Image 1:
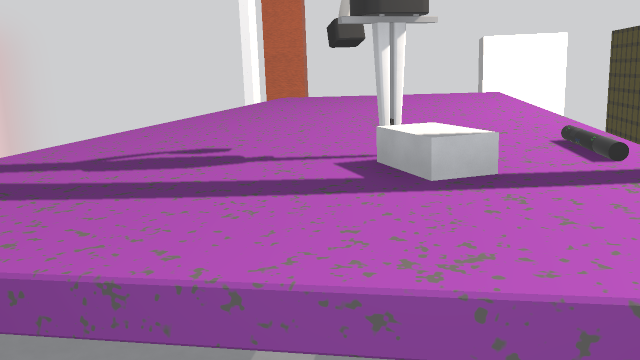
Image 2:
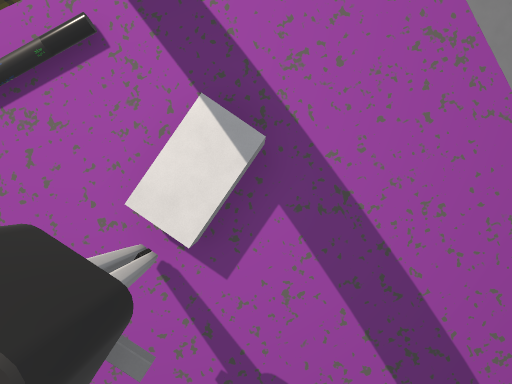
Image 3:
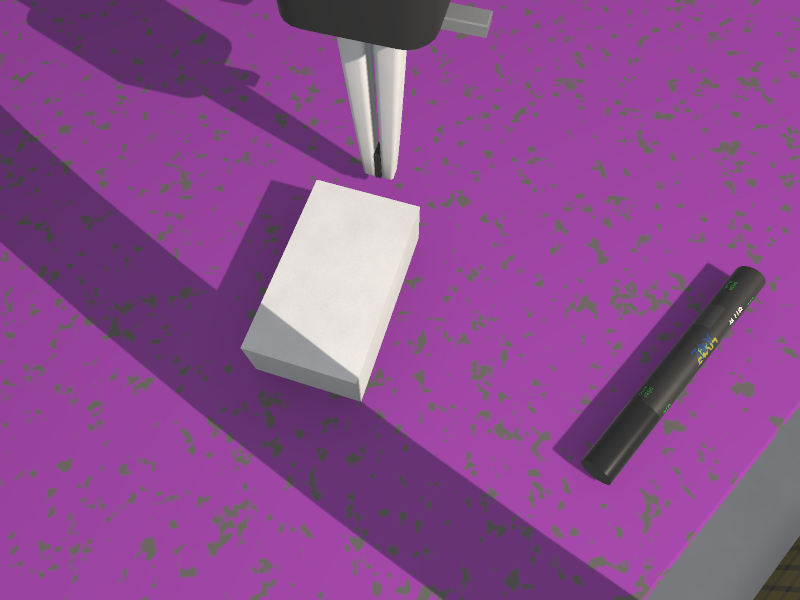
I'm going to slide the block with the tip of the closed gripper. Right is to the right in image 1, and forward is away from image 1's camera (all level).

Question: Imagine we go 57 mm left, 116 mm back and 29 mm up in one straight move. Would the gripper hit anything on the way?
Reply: Yes
